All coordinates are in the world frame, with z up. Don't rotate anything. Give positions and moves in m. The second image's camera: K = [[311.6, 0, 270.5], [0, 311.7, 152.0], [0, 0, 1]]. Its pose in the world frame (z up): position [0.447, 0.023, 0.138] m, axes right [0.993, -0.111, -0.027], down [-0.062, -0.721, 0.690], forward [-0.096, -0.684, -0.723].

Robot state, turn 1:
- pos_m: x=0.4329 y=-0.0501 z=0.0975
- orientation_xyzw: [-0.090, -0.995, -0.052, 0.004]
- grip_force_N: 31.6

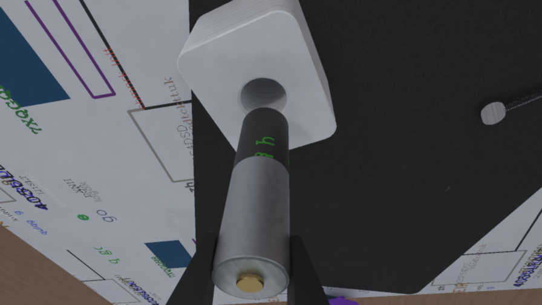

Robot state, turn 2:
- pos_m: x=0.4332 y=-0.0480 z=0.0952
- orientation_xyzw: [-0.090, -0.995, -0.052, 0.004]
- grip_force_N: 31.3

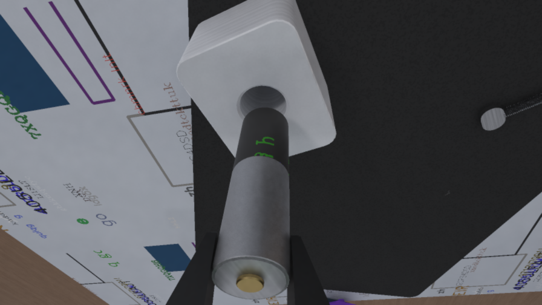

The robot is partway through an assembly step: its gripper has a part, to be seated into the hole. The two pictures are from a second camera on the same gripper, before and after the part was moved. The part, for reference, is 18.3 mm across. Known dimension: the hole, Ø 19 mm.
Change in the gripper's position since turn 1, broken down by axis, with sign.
x=0.0003 y=0.0021 z=-0.0023
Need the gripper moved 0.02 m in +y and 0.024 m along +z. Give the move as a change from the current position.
x=0.0000 y=0.0200 z=0.0240
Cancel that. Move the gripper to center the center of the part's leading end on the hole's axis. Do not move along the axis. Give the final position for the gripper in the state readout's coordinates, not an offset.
x=0.4325 y=-0.0434 z=0.0952
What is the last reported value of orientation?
[-0.090, -0.995, -0.052, 0.004]
